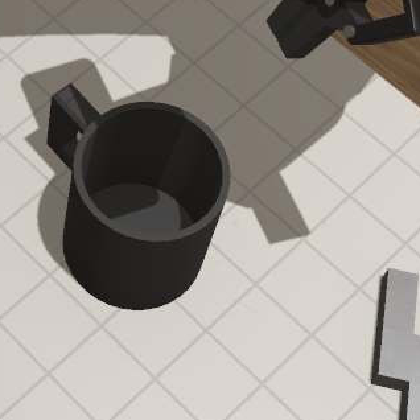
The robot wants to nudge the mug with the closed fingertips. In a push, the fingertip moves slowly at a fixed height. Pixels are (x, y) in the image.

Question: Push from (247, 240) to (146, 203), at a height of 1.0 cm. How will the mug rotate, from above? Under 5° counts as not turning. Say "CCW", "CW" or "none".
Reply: CCW
